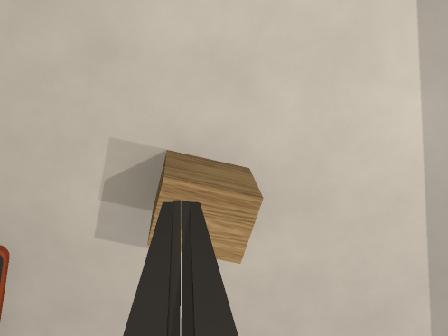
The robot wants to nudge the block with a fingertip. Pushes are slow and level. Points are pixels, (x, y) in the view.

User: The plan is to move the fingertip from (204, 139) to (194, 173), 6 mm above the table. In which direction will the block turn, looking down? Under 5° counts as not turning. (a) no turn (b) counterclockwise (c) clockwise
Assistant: b
